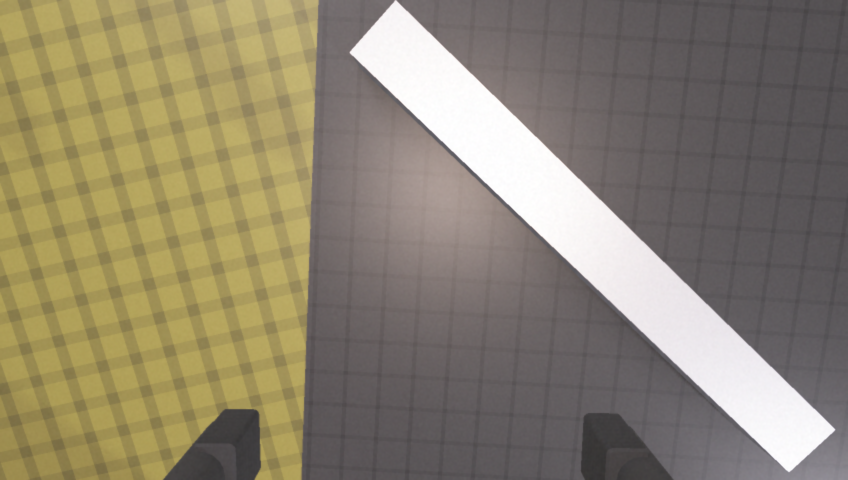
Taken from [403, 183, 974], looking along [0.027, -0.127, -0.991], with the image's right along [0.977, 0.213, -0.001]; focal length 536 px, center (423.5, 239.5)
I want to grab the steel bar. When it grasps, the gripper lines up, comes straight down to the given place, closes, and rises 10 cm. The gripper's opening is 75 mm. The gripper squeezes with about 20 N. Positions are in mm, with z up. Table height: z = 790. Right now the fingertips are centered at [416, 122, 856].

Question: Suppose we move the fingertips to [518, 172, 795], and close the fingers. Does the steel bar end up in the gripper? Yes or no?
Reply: No
